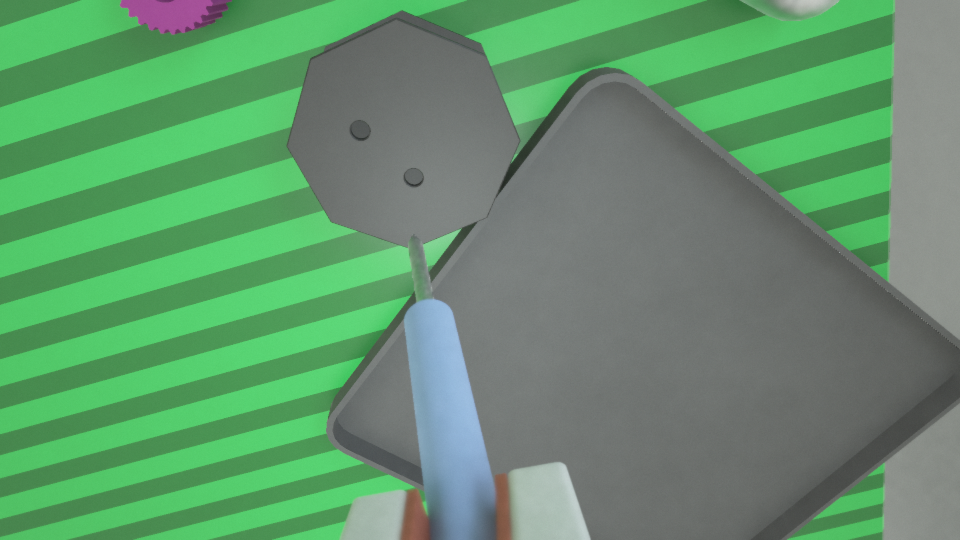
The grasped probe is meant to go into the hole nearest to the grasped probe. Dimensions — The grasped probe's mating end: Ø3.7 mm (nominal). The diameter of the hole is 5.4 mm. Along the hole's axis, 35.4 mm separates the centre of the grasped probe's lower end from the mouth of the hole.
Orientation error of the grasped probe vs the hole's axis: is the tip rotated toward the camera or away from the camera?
Toward
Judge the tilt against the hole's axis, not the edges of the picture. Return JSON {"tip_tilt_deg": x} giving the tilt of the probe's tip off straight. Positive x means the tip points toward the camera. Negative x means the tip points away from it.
{"tip_tilt_deg": 3}
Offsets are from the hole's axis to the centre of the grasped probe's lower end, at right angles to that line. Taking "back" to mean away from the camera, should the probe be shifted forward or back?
forward
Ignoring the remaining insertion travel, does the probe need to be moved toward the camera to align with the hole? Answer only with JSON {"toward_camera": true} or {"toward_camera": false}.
{"toward_camera": true}
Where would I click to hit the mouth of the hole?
(413, 177)
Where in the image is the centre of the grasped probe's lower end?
(413, 234)
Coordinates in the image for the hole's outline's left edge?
(404, 176)
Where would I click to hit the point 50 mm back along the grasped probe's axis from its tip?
(436, 362)
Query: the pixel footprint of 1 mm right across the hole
3.4
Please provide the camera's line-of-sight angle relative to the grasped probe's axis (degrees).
28 degrees
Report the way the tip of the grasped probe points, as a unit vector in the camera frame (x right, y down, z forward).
[-0.17, -0.51, 0.84]
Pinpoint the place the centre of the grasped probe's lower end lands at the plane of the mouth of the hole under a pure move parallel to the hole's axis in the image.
(418, 187)
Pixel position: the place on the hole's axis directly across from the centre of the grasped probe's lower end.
(407, 223)
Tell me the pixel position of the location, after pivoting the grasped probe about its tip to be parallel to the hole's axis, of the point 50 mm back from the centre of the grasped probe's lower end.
(401, 348)
